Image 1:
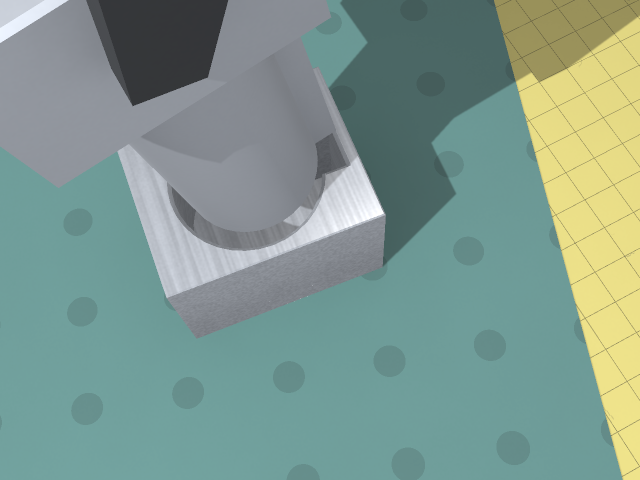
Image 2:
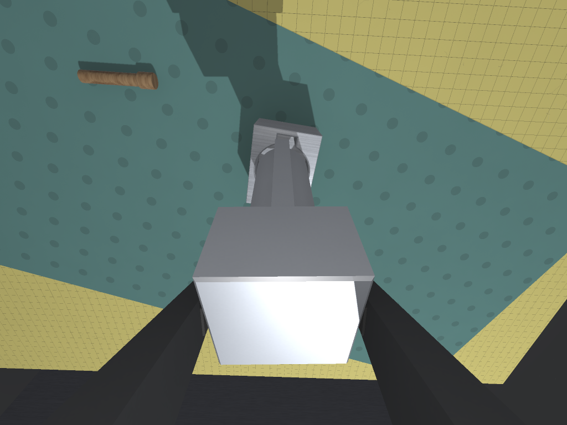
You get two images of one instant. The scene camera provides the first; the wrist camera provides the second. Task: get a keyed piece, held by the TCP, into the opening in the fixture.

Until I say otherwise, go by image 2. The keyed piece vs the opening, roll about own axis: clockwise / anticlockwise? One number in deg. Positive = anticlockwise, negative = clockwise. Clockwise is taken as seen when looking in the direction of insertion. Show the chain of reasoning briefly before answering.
Across its leading end, its midline runs from x=259, y=171 to x=305, y=170
Matched to the opening, that would run from x=259, y=167 to x=304, y=174
So it's rolled about 9° anticlockwise
So: +9
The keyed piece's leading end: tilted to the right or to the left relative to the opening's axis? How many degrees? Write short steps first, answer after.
Leading end at x=282, y=170
50 mm back along its center line: x=282, y=208
If it were straight, that would be at x=281, y=197
The difference has a component of 1.7 px to the right
At about 1.76 px/mm, that's 1.7 / 1.76 = 1.0 mm
Its rear end leans asin(1.0 / 50) = 1° that way, so its leading end points to the left
So: Left, 1 deg
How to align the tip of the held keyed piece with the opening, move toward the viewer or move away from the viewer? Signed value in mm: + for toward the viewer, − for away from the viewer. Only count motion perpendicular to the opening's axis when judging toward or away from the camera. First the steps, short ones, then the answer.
Image 2: leading end at x=282, y=170, opening at x=281, y=171
Image 1: leading end at x=250, y=166, opening at x=246, y=175
Let g be the gap along the axis, d the offset away from image 2's camera, and s the offset to the right in image 2
s ≈ 0.2 mm
In image 2 it looks -0.5 mm out along the axis: 0.3 g + 0.95 d = -0.5
In image 1 it looks 2.0 mm out along the axis: 0.44 g - 0.17 d - 0.88 s = 2.0
Solving: g = 4.2 mm, d = -1.9 mm
So: -1.9
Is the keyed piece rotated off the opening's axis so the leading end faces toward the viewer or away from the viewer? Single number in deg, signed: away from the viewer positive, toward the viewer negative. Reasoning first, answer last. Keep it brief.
Leading end at x=282, y=170
50 mm back along its center line: x=282, y=208
If it were straight, that would be at x=281, y=197
The difference has a component of 11.7 px away from the viewer
At about 1.6 px/mm, that's 11.7 / 1.6 = 7.3 mm
Its rear end leans asin(7.3 / 50) = 8° that way, so its leading end points toward the viewer
So: -8
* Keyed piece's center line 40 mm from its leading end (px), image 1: x=205, y=103
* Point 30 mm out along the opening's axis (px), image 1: x=229, y=121
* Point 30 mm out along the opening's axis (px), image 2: x=281, y=185
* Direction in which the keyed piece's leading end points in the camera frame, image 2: [-0.01, -0.57, 0.82]
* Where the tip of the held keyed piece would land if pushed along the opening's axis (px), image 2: x=282, y=169
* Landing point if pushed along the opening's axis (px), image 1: x=252, y=173
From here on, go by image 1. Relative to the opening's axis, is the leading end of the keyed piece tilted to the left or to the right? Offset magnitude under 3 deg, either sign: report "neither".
Right
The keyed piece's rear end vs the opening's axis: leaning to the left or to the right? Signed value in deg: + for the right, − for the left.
-8
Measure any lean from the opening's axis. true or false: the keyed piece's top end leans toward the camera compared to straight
true
